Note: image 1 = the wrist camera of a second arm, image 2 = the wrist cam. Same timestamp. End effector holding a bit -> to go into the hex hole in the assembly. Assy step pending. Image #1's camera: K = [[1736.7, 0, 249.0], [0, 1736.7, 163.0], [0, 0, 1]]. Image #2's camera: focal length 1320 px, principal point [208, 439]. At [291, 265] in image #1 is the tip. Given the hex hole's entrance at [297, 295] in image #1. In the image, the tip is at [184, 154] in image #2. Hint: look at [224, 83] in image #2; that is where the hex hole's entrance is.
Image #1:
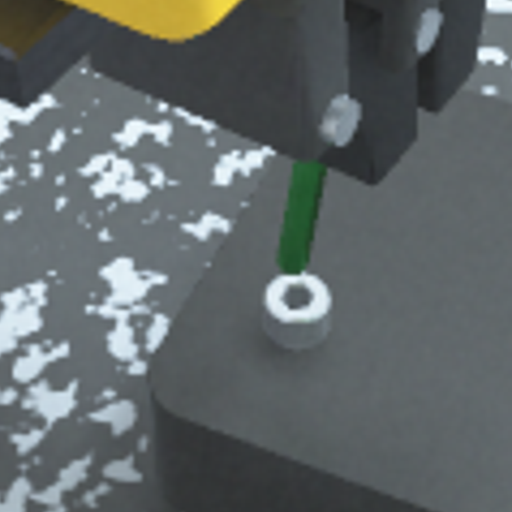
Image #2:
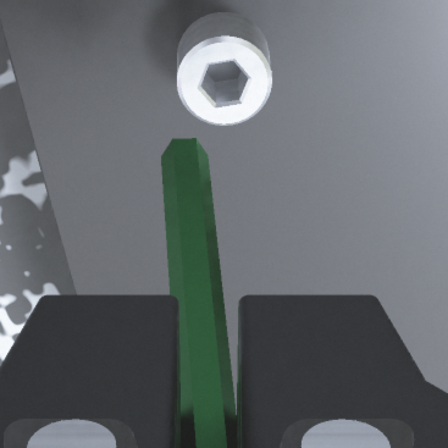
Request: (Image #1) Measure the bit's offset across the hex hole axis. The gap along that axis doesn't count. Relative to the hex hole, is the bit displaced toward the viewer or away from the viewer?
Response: Toward the viewer
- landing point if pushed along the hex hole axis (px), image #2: [184, 99]
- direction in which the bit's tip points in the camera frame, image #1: [-0.10, 0.68, 0.73]
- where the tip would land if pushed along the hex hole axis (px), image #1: [291, 319]
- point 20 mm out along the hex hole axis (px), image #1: [298, 191]
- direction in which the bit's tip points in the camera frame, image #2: [-0.06, -0.72, 0.69]
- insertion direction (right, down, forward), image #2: [-0.02, -0.64, 0.77]
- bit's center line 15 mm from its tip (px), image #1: [306, 184]

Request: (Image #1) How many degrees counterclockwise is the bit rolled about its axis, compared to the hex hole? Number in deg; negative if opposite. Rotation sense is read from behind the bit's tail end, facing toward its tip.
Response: -10

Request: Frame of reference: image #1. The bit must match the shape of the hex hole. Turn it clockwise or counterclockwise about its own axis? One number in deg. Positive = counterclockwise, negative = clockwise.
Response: +10
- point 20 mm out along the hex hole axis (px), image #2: [230, 193]

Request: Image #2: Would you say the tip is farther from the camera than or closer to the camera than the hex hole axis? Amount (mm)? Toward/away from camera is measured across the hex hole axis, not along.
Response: farther, 1.4 mm

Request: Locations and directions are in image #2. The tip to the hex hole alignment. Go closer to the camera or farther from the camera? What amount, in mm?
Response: closer, 1.4 mm

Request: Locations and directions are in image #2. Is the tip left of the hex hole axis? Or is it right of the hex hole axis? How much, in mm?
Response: left, 3.7 mm
